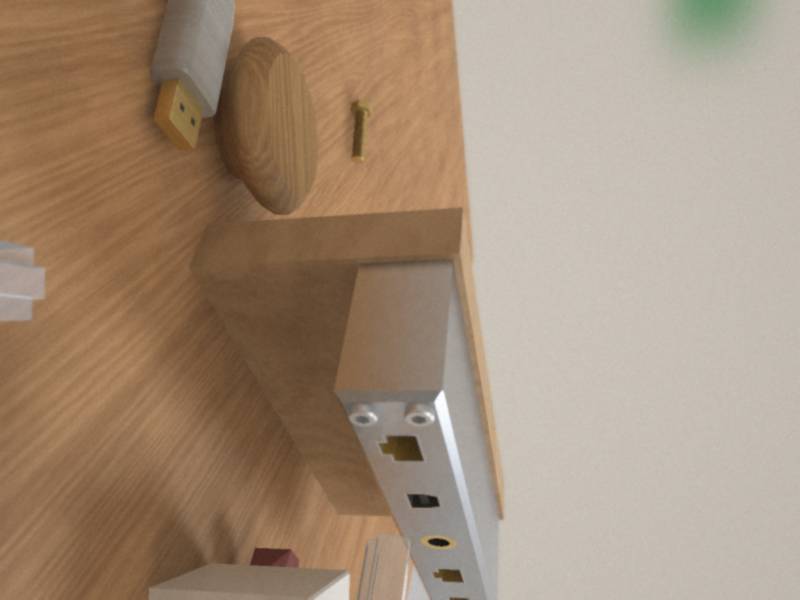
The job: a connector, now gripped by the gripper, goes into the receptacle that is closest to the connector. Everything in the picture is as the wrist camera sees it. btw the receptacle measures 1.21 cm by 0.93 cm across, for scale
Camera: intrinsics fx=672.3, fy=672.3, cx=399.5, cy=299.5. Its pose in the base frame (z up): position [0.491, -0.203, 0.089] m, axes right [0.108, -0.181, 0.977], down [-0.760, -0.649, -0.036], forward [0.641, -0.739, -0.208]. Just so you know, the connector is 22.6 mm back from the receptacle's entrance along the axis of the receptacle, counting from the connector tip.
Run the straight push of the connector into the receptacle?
No. Tilt the connector's tail end 3° away from the camera, pivoting on its tip. Twist it 10° counterclockwise, as seen from its tail end. Then push it straight in.

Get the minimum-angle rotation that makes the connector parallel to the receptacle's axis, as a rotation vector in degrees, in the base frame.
[0, 1, 3]

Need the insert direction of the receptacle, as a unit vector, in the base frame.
[1.00, 0.00, 0.00]

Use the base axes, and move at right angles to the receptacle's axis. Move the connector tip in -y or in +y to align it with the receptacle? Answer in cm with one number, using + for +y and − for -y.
0.0

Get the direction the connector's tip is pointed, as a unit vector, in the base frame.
[1.00, -0.06, 0.02]

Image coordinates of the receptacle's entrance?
(405, 448)

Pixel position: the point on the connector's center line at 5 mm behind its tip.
(390, 570)

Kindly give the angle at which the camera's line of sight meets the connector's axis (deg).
67

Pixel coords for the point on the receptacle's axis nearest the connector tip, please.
(393, 546)
